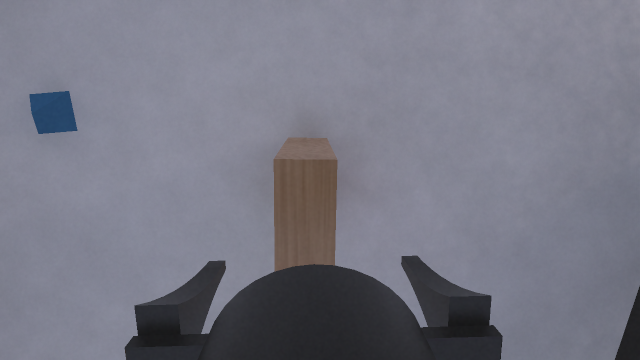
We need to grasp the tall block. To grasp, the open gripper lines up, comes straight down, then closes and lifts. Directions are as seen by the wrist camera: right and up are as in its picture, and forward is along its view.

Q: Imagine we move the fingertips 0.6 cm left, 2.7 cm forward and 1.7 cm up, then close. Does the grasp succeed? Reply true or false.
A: false
